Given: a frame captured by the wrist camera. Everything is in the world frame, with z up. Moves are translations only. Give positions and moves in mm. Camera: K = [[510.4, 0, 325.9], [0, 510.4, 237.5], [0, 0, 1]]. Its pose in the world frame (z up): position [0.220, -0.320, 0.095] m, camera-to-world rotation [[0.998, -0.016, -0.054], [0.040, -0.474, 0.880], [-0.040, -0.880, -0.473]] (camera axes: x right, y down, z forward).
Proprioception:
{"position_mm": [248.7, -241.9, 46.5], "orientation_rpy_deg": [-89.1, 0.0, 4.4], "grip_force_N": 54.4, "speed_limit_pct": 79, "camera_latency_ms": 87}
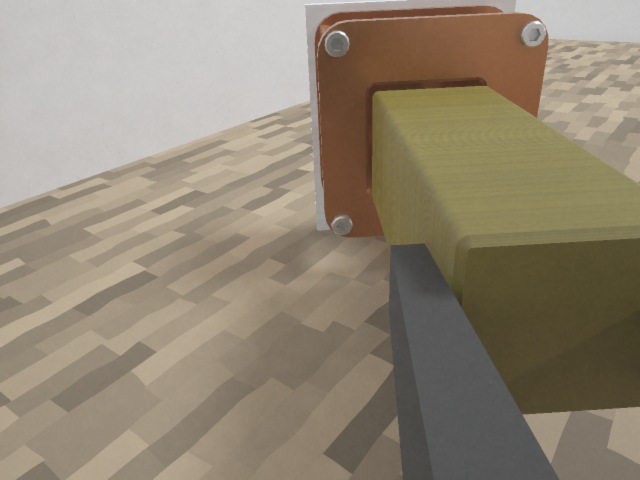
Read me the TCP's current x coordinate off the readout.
248.7
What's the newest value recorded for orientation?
[-89.1, 0.0, 4.4]
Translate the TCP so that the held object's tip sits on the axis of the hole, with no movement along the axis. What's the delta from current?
[0.0, 0.0, 0.0]
